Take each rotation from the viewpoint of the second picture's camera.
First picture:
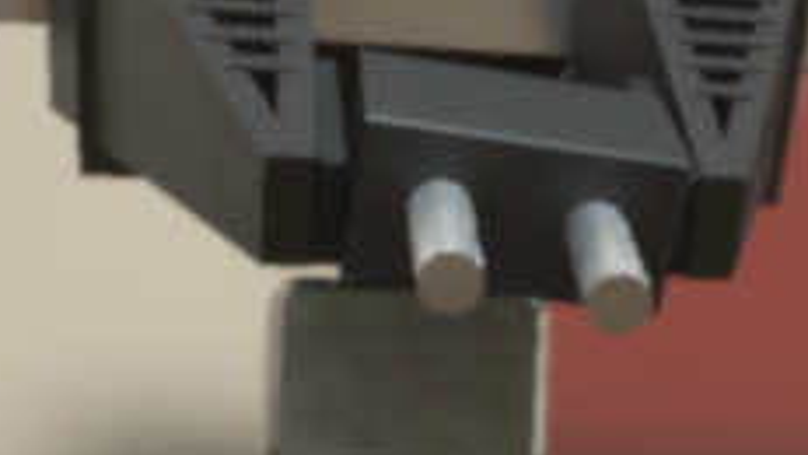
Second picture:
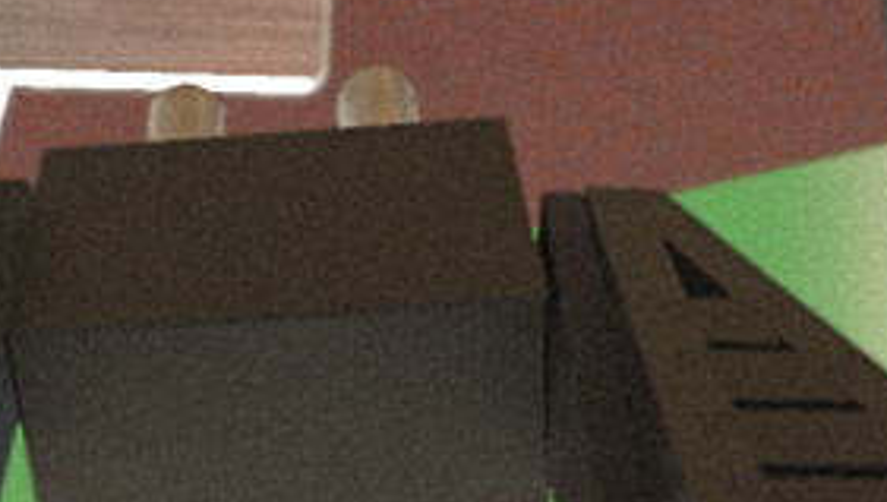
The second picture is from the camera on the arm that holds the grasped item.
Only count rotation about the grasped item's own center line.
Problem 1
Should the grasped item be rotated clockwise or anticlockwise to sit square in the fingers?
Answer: clockwise
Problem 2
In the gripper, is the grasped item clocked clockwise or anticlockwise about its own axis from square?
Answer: anticlockwise
